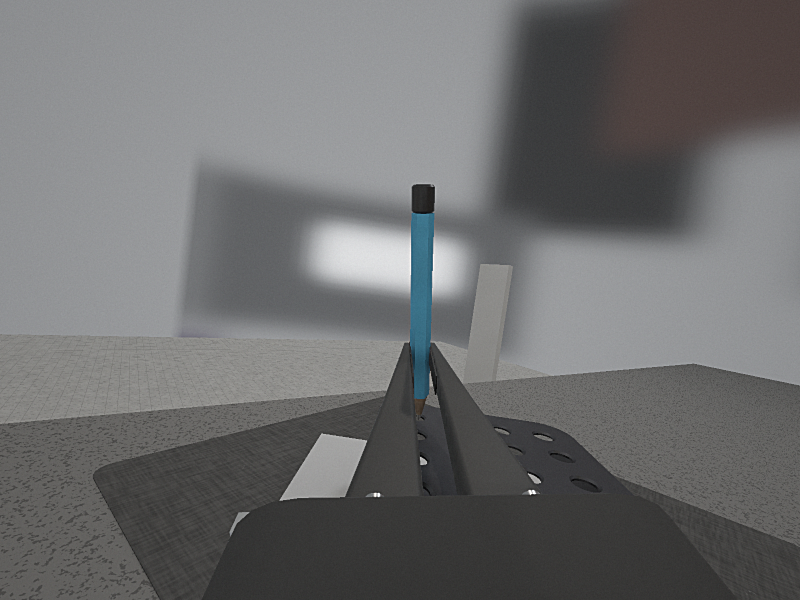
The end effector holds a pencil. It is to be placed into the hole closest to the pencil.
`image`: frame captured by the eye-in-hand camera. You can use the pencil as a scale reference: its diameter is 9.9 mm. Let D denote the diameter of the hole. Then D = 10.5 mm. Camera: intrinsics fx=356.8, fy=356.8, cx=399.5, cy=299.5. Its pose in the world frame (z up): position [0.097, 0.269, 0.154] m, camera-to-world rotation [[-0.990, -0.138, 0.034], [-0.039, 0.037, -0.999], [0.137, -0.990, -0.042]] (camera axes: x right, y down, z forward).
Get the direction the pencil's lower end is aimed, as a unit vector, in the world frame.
[-0.12, -0.28, -0.95]

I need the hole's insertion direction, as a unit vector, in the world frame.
[0.00, 0.00, -1.00]

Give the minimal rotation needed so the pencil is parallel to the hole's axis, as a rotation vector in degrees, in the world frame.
[16, -7, 0]

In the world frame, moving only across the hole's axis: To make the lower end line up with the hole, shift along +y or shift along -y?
-y

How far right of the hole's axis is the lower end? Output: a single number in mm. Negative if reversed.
2

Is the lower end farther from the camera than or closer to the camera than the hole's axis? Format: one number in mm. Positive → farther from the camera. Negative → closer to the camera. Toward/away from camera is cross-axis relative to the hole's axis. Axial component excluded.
-7

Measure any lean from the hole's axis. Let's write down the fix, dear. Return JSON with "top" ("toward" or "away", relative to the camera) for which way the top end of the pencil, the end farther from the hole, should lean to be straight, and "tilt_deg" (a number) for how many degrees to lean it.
{"top": "away", "tilt_deg": 16.9}
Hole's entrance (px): x=415, y=416
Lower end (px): x=418, y=419
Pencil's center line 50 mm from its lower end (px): x=420, y=331
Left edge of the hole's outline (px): x=405, y=414
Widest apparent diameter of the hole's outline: 19 px
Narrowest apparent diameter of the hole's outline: 7 px
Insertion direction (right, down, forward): [-0.14, 0.99, 0.04]
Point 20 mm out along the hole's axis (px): x=420, y=380
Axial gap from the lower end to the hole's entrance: 1 mm
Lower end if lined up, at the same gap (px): x=415, y=414
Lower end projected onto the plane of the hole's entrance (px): x=418, y=421
